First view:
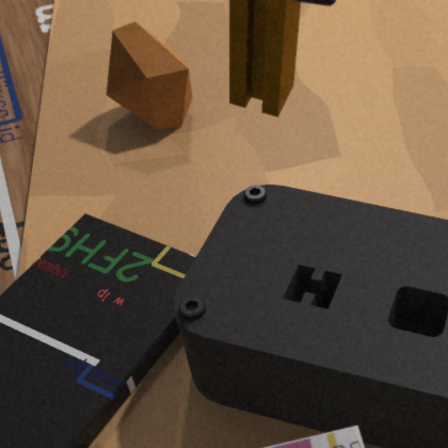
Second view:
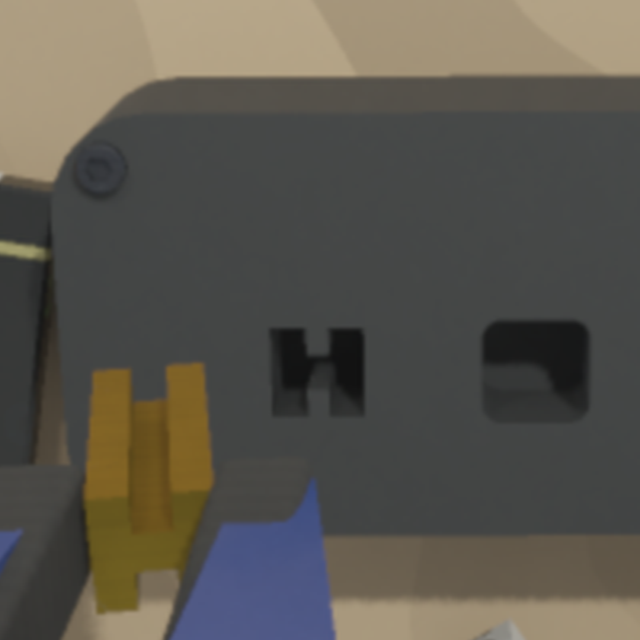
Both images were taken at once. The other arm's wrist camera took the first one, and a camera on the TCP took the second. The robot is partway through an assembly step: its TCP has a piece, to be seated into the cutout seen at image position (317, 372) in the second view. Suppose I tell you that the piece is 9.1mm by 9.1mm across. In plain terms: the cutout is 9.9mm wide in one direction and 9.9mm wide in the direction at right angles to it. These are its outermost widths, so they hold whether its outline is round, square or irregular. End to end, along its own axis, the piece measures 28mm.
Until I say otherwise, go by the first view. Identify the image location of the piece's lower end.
[262, 94]
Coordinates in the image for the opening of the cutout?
[313, 286]
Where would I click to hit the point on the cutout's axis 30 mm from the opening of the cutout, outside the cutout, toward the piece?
[307, 180]
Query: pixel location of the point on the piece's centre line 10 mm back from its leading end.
[264, 49]
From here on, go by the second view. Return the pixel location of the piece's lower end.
[153, 417]
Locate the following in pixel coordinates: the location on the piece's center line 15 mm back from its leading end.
[153, 485]
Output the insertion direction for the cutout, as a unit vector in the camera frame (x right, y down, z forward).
[0.00, -0.31, 0.95]
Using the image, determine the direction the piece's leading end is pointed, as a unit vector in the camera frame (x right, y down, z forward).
[-0.15, -0.35, 0.93]
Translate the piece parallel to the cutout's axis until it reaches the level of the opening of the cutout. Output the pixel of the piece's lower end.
[209, 296]
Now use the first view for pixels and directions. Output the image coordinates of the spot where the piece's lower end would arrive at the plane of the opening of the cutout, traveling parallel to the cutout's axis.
[277, 247]
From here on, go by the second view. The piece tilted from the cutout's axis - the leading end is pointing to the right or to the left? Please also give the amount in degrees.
9° left
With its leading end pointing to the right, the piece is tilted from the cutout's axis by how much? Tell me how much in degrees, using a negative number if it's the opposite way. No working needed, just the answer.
-9
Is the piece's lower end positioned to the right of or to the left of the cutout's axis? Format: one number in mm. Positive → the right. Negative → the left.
-13.2
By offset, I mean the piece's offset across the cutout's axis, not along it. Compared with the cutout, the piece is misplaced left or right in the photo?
Left
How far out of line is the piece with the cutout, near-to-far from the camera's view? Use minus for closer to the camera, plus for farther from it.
-4.1 mm
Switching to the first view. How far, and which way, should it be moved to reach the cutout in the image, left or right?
6.9 mm right
